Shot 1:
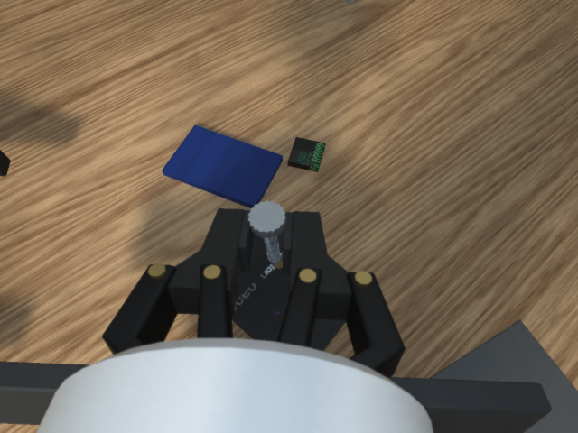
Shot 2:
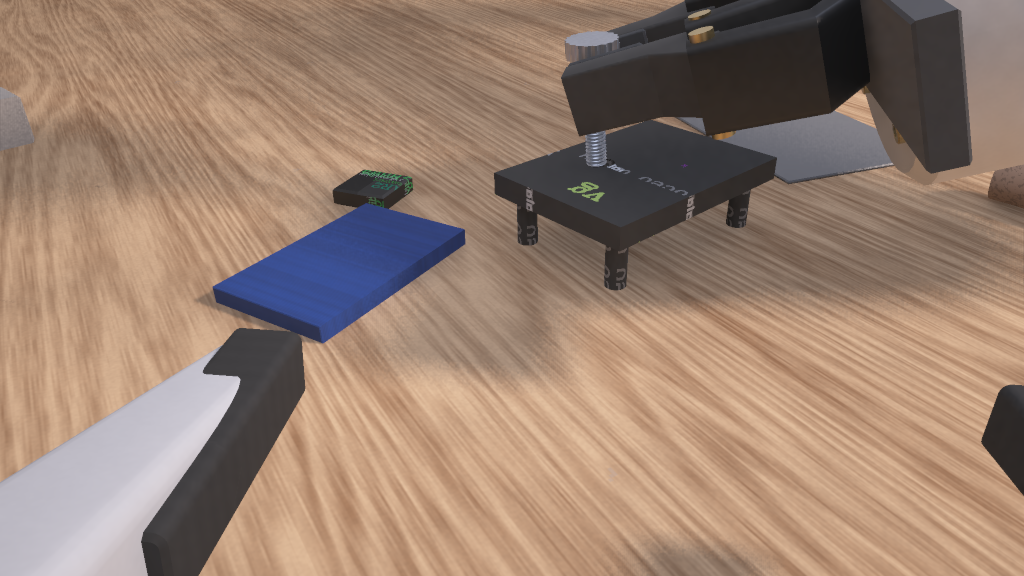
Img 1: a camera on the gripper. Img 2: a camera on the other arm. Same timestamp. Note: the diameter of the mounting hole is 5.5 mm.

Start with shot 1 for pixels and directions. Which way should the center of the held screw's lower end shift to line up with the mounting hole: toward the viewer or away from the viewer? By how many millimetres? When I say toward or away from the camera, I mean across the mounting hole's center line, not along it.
1.8 mm toward
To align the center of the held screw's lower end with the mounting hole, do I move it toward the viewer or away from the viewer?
Toward
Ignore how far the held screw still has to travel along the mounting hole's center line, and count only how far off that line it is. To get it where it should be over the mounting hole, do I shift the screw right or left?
right
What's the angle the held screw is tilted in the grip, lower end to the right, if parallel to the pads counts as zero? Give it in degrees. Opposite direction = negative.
+3
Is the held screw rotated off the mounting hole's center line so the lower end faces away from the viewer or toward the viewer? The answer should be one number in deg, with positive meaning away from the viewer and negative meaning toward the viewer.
-4
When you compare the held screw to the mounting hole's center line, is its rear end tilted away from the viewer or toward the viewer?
Away
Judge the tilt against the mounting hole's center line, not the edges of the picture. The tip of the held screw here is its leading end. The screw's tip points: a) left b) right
b
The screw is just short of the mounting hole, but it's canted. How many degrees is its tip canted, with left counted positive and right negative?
-2°
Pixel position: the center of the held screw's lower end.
[274, 257]
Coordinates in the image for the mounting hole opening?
[279, 261]
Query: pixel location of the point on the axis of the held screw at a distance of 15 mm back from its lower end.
[270, 238]
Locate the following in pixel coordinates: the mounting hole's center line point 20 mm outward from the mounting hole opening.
[277, 239]
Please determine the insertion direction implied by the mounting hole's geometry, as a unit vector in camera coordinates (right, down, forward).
[-0.01, 0.48, 0.87]
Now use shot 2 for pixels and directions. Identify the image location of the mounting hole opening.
[603, 162]
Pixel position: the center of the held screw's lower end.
[596, 163]
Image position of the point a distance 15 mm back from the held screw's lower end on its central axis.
[594, 103]
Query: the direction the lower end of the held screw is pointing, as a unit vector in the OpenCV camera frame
[0.09, 0.84, 0.53]
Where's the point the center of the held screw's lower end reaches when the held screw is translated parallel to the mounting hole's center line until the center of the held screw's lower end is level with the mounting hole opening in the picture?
[596, 164]
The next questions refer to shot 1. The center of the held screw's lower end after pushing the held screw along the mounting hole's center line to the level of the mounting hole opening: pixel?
[274, 257]
